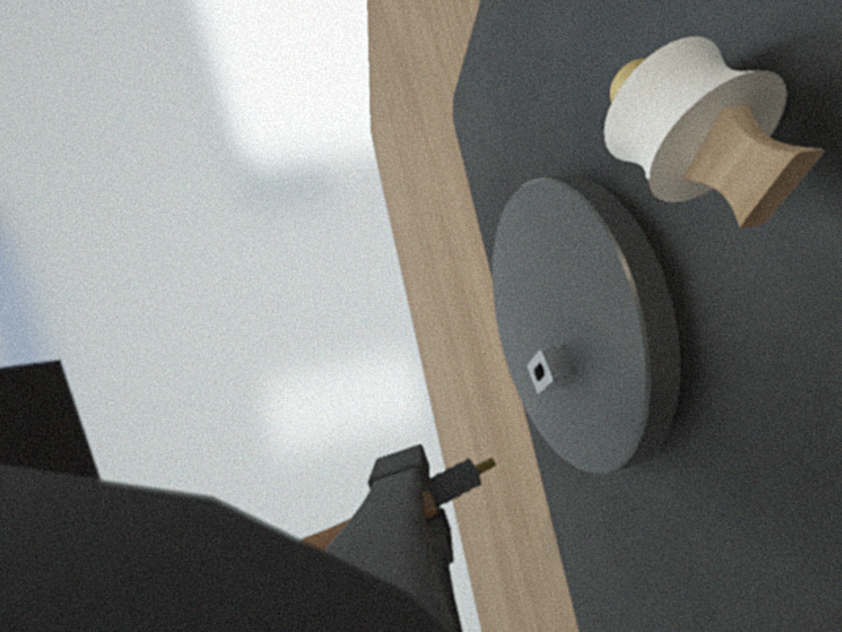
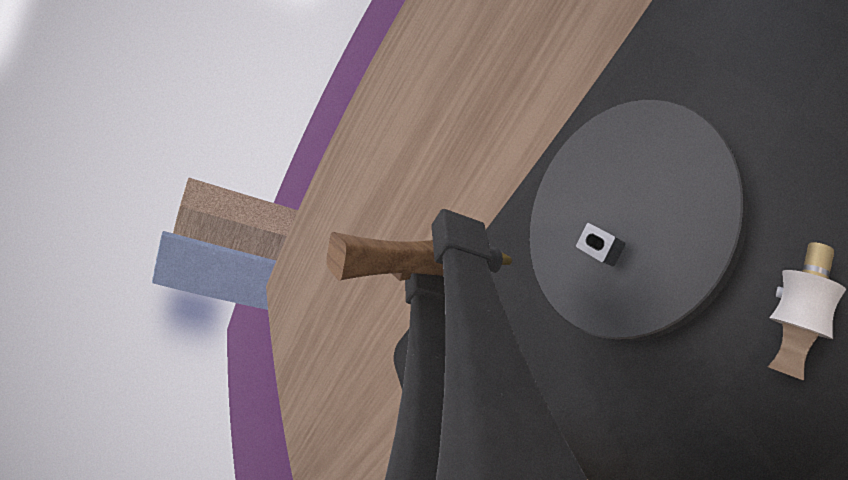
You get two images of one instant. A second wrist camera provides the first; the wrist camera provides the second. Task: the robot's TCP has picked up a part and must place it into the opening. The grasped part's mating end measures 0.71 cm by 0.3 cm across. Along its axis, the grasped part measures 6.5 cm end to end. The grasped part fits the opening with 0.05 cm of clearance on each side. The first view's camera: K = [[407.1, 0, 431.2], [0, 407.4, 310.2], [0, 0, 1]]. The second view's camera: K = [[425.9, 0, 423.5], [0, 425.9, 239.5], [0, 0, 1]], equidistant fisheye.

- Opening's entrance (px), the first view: (539, 372)
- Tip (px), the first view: (491, 462)
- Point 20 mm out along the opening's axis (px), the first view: (477, 386)
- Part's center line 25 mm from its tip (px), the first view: (420, 499)
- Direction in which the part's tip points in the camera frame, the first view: [0.89, -0.30, 0.34]
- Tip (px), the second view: (505, 258)
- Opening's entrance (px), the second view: (594, 241)
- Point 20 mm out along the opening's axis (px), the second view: (561, 226)
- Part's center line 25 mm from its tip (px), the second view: (450, 257)
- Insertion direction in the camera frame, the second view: [0.81, 0.25, 0.54]
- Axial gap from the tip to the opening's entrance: 17.7 mm
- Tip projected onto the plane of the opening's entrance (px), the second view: (536, 268)
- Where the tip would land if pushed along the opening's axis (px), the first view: (543, 449)
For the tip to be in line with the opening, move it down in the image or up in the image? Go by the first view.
Up
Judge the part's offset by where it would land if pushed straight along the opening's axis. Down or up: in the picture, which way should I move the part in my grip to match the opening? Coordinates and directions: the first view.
up
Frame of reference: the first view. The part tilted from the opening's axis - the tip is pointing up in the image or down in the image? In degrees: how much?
Up, 10.2°
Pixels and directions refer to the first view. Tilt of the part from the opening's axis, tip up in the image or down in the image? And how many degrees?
Up, 10.2°
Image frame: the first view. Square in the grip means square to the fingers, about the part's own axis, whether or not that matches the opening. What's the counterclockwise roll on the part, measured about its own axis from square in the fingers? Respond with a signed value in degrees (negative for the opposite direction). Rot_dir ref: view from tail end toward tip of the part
27.2
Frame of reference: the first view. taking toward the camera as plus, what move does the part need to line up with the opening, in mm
+15.5 mm
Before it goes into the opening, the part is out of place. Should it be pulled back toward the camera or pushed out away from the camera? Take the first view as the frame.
Pulled back
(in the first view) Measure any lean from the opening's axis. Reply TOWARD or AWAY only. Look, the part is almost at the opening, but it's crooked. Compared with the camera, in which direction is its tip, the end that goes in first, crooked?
AWAY
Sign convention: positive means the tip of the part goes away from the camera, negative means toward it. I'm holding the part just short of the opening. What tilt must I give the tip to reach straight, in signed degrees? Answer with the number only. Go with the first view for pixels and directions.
-6.9
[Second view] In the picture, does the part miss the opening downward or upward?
It misses downward in the picture.
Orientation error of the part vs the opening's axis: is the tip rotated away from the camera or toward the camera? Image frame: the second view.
Away
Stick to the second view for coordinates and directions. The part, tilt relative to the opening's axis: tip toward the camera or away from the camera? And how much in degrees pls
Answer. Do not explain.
Away, 3.5°
